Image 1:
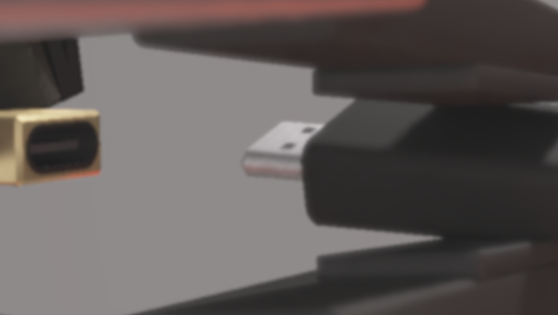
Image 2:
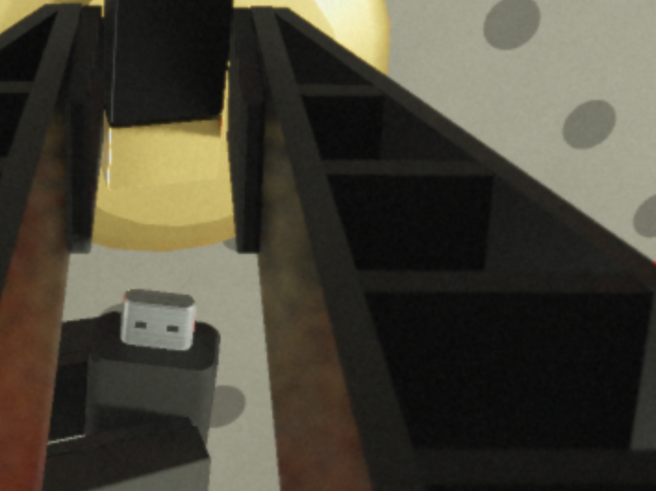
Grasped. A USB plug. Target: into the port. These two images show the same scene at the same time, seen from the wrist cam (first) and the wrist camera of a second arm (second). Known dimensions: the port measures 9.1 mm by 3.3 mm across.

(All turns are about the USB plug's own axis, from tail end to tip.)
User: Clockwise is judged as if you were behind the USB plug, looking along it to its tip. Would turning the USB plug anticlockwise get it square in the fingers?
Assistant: No
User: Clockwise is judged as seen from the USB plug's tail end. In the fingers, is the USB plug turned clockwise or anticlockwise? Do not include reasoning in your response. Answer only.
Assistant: Anticlockwise
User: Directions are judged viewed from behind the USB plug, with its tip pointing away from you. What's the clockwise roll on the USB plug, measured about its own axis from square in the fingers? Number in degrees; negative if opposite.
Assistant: -23
